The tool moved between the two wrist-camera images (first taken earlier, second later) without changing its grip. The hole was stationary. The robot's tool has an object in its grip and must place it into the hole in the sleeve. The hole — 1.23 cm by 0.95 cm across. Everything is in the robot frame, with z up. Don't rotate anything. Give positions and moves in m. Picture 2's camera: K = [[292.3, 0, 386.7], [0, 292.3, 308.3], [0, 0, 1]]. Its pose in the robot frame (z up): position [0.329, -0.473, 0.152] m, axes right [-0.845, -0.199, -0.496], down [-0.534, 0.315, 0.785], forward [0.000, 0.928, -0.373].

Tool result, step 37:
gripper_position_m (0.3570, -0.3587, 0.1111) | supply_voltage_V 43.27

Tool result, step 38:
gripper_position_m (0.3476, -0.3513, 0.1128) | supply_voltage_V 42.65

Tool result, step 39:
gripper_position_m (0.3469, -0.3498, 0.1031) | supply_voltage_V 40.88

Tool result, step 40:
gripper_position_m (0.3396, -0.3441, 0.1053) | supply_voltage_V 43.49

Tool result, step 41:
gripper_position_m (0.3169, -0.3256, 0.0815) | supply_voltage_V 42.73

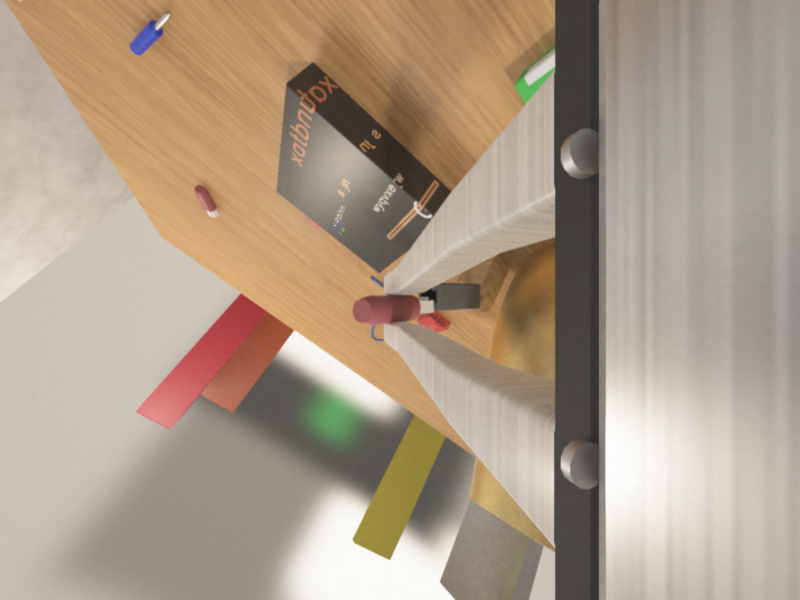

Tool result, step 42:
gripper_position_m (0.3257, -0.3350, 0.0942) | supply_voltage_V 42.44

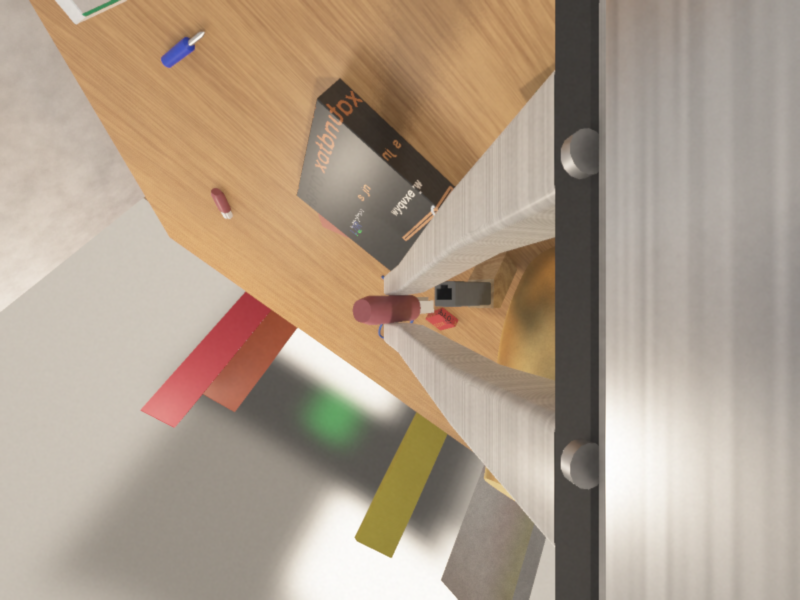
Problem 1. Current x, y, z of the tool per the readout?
(0.3257, -0.3350, 0.0942)
